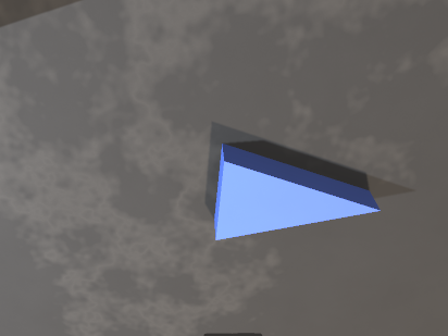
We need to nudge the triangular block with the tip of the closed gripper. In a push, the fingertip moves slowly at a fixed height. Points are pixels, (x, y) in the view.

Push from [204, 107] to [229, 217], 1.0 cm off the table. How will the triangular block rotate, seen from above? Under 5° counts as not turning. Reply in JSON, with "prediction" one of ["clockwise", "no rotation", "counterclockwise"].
{"prediction": "counterclockwise"}
